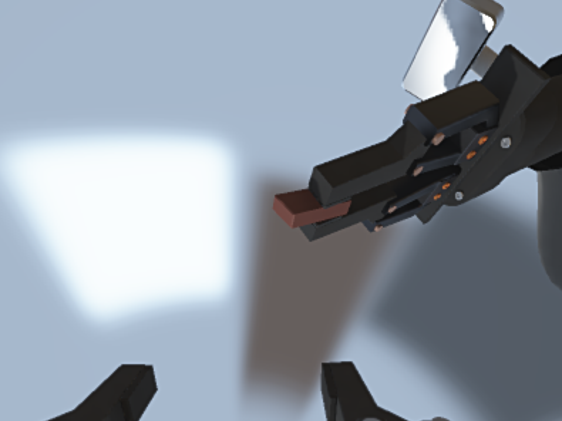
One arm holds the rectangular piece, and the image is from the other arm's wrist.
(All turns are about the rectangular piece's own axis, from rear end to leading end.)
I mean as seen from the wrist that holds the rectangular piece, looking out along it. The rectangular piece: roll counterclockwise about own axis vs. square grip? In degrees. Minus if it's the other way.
-12
